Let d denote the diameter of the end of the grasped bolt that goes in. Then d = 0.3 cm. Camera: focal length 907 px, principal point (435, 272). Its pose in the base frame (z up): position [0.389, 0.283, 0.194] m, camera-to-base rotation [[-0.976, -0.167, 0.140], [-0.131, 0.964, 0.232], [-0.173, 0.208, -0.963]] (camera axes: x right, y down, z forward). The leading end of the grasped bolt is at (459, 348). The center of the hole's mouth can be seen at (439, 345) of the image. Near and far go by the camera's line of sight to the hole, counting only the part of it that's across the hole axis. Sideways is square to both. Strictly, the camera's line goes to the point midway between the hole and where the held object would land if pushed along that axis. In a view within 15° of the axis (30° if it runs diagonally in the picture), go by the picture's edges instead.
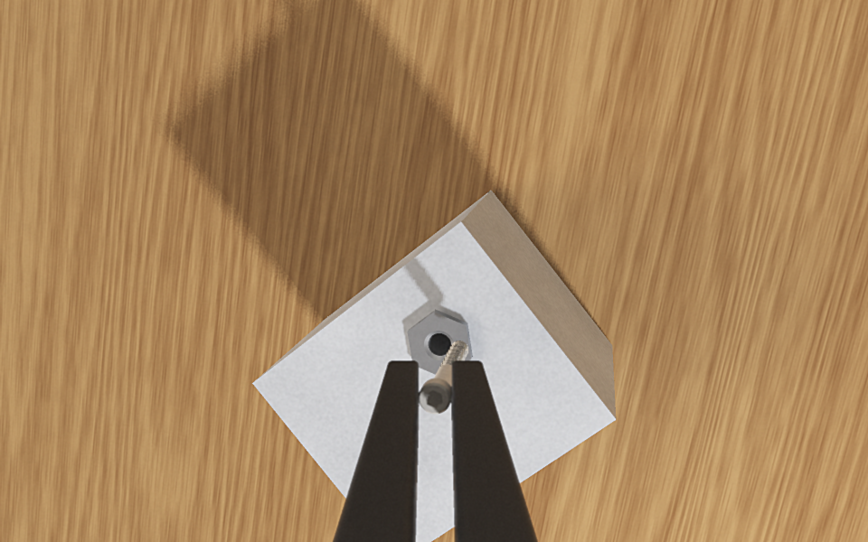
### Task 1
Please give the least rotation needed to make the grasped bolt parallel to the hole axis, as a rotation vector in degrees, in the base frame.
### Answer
[0, 0, 0]
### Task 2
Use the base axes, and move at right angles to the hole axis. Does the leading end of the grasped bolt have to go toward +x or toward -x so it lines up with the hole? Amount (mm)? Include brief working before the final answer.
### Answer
Move to the right ≈ -3.3 mm, along [-0.94, 0.34, 0.00]
Move further from the camera ≈ 3.1 mm, along [0.34, 0.94, 0.00]
x: -3.3 × -0.94 + 3.1 × 0.34 = 4.2 mm
Final answer: +x, 4.2 mm
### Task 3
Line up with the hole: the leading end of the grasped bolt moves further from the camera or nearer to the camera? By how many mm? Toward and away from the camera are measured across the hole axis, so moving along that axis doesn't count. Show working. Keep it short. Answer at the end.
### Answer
Tip at (459, 348), hole at (439, 345)
Gap along the axis ≈ 5.1 mm
Pushed straight in, it lands at (464, 340)
Its miss has a component of 16.9 px nearer to the camera
Scale that way ≈ 5.53 px/mm
Offset = 16.9 / 5.53 = 3.1 mm
Final answer: Further, 3.1 mm
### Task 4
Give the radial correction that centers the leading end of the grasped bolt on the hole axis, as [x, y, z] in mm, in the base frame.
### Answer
[4.2, 1.8, 0.0]
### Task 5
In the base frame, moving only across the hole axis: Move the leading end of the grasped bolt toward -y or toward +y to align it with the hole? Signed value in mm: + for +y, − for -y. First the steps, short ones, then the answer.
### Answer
Move to the right ≈ -3.3 mm, along [-0.94, 0.34, 0.00]
Move further from the camera ≈ 3.1 mm, along [0.34, 0.94, 0.00]
y: -3.3 × 0.34 + 3.1 × 0.94 = 1.8 mm
Final answer: +1.8
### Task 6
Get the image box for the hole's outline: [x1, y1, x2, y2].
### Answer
[427, 334, 450, 356]
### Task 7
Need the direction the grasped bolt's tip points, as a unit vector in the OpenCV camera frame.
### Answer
[0.17, -0.21, 0.96]
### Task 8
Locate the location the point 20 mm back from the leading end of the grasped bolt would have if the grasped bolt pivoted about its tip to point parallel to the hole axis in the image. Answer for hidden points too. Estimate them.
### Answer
(439, 388)
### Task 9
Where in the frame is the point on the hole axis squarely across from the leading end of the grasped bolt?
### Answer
(433, 354)
